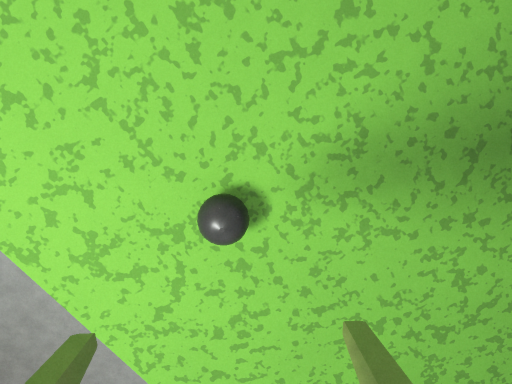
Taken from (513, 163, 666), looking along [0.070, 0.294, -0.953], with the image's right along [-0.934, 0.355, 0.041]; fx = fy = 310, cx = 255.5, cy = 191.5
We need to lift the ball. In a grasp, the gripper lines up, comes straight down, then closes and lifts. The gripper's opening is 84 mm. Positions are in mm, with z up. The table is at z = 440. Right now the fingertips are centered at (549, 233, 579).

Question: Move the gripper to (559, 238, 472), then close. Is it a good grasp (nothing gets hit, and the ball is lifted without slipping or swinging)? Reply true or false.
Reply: false

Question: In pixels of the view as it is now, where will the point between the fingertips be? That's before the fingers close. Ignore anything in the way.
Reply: (219, 228)

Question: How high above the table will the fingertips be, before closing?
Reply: 32 mm

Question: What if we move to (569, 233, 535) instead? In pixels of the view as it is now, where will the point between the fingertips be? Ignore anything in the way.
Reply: (188, 278)

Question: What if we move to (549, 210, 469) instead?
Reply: (218, 183)

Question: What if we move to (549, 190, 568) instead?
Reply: (174, 214)

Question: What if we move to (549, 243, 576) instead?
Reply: (232, 349)

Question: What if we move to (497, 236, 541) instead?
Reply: (336, 240)
